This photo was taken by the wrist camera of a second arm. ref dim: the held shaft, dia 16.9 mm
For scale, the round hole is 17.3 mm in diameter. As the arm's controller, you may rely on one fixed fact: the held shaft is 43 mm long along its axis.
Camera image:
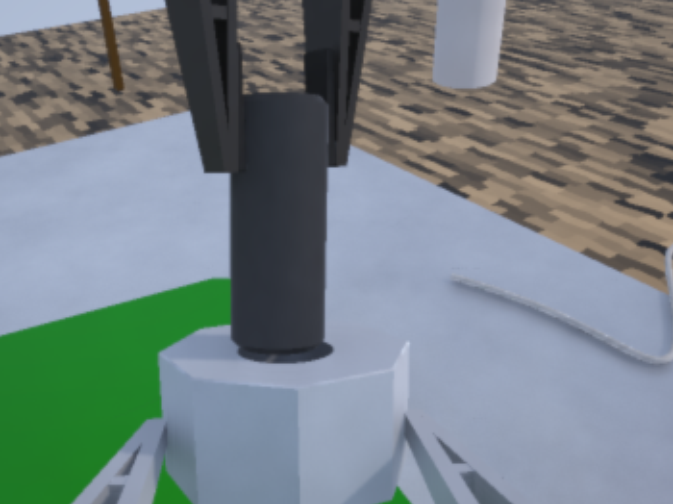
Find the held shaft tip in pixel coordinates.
x=277, y=345
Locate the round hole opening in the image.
x=285, y=349
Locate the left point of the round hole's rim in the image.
x=237, y=350
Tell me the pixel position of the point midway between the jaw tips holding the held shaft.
x=278, y=169
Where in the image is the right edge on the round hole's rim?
x=333, y=348
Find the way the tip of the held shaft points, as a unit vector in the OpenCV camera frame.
[-0.01, 0.98, 0.20]
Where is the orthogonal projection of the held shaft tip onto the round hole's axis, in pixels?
x=285, y=347
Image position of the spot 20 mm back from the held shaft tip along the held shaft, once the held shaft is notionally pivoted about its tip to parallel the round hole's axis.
x=274, y=234
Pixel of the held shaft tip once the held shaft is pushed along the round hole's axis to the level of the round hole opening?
x=277, y=347
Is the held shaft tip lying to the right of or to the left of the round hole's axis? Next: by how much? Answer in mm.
1.4 mm left
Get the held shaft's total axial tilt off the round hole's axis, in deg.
2
